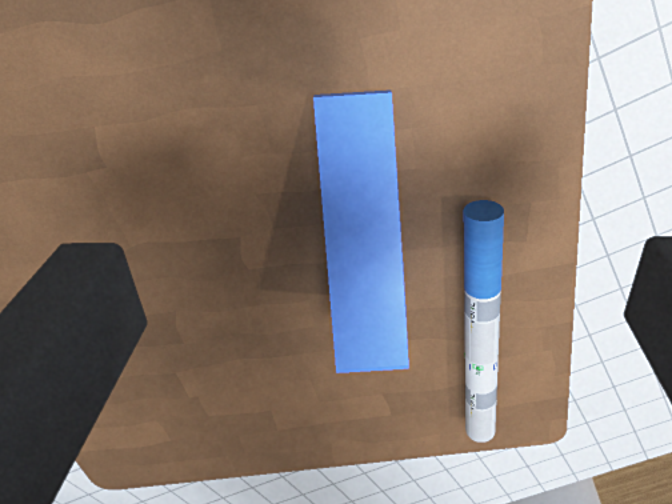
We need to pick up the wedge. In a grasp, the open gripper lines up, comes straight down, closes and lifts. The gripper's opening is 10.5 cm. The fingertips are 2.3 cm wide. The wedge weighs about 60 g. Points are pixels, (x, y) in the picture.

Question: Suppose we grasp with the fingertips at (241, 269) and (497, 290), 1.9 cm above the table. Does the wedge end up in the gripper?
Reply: Yes.
